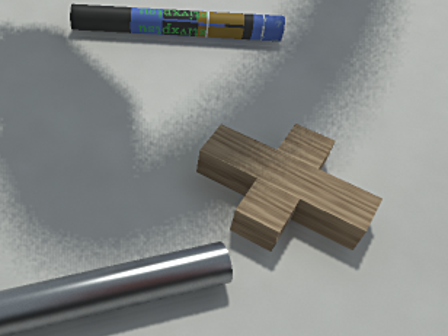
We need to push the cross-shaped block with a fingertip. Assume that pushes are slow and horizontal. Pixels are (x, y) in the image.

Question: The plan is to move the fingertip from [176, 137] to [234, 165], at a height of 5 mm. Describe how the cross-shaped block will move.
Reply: It slides along with almost no turn.
